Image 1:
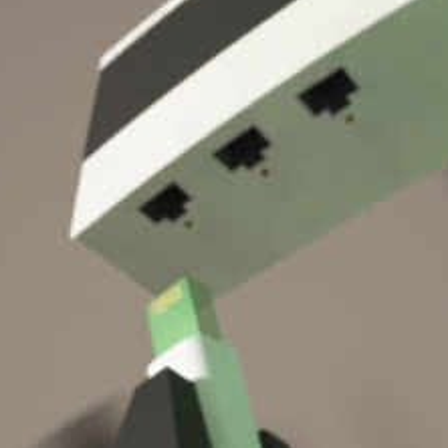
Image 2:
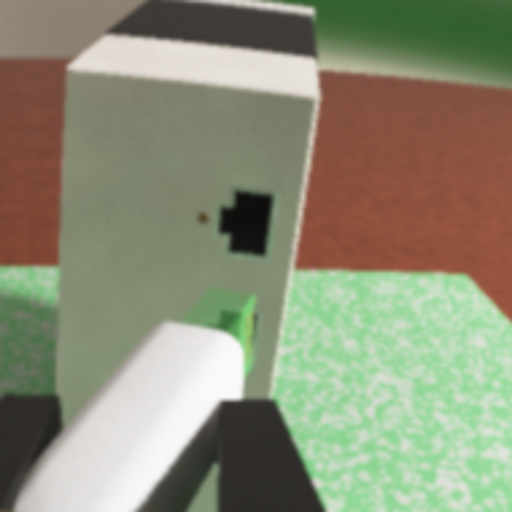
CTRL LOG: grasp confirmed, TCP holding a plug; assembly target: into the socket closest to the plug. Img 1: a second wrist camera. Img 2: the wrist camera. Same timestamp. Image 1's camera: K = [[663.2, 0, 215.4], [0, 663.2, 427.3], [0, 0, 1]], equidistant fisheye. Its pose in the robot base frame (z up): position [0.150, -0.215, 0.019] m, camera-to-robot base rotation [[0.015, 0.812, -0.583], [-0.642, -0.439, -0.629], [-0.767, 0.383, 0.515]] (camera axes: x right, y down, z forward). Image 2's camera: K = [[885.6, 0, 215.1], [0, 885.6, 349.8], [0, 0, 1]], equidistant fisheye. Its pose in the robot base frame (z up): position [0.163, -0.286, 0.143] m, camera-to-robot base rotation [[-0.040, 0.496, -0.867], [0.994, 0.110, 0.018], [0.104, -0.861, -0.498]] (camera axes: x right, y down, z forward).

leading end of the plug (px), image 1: (177, 295)
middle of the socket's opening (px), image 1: (164, 203)
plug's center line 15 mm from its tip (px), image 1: (191, 358)
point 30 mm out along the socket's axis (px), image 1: (163, 290)
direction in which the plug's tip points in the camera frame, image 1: [-0.21, -0.90, 0.39]
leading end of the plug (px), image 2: (231, 326)
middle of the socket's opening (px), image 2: (250, 223)
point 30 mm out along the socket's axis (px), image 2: (240, 298)
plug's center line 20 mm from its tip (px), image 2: (181, 395)
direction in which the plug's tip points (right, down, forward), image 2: [0.32, -0.46, 0.83]
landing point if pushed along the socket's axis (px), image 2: (244, 239)
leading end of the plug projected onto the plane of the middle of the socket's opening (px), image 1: (176, 198)
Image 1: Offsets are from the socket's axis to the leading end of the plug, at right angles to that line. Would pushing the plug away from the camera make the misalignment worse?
No
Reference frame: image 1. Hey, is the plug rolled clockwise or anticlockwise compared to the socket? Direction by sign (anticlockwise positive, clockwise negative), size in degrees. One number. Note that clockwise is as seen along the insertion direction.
5
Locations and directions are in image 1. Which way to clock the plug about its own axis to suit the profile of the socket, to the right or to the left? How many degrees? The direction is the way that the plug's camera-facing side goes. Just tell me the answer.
5° right
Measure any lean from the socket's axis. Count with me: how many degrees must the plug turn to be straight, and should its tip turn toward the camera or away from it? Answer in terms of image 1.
10 degrees, away from the camera.
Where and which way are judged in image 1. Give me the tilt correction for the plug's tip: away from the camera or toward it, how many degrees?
Away from the camera, 10°
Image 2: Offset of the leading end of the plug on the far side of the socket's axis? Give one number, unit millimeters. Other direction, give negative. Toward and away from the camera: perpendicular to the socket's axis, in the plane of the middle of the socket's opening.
3.1
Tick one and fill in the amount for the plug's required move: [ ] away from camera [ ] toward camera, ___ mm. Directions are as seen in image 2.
Toward camera, 3.1 mm
